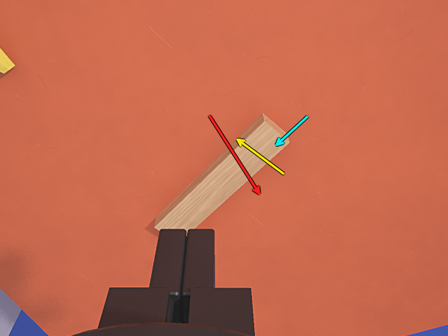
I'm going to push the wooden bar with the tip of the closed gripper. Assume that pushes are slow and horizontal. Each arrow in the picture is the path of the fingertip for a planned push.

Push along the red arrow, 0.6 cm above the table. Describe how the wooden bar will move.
It slides, and turns clockwise by about 50° (seen from above).
